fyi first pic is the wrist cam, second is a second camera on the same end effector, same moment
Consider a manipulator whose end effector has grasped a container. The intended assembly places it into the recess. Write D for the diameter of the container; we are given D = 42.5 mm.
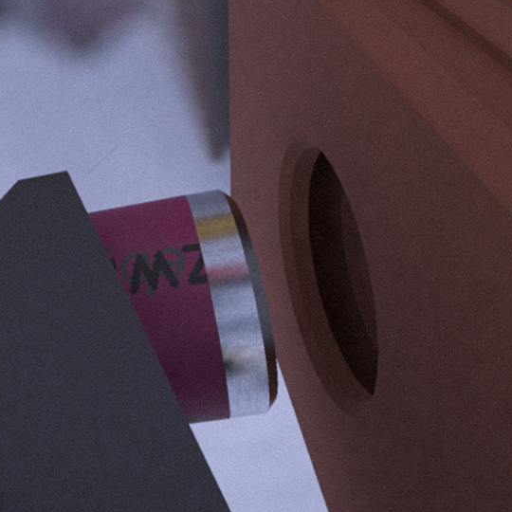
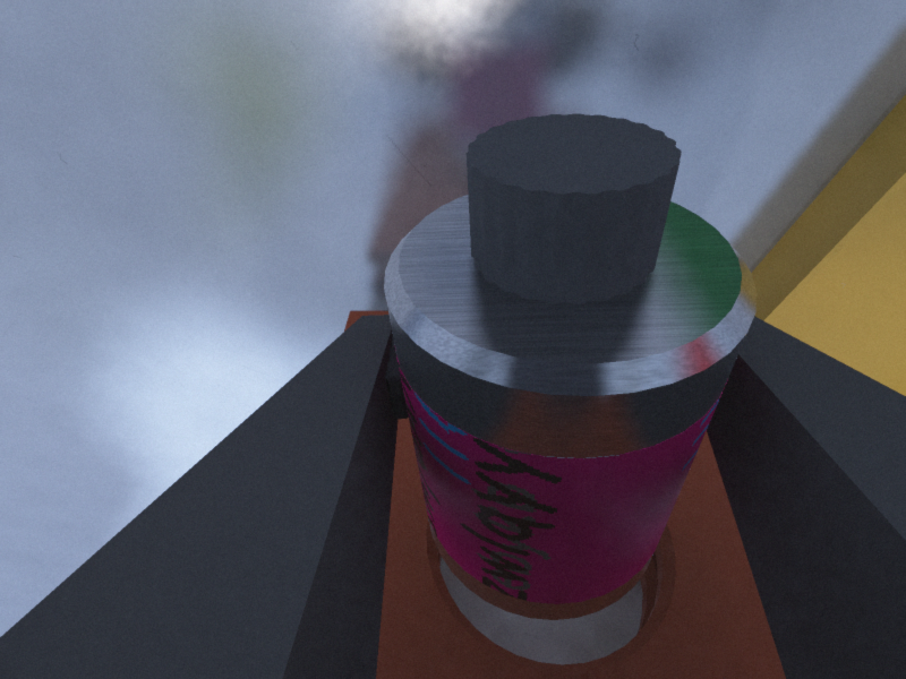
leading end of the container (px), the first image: (249, 295)
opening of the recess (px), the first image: (317, 272)
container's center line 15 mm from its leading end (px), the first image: (171, 308)
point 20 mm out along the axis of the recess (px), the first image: (209, 286)
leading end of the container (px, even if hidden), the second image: (538, 503)
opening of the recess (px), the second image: (547, 531)
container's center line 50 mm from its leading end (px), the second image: (557, 293)
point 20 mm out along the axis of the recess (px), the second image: (559, 478)
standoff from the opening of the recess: 12.7 mm
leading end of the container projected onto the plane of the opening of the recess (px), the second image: (533, 535)
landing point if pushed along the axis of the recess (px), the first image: (317, 286)
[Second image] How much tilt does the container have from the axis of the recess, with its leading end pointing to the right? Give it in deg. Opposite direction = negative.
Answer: 3
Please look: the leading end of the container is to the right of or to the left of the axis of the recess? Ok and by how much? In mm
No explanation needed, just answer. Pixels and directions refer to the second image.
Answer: left, 2.8 mm
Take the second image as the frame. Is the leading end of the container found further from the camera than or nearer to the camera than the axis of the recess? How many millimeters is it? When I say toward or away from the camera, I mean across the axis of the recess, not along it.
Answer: nearer, 1.7 mm
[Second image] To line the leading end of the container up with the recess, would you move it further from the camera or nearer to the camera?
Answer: further
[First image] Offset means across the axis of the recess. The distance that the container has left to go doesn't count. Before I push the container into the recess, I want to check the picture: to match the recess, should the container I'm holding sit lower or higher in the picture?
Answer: higher
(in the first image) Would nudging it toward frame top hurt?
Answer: No
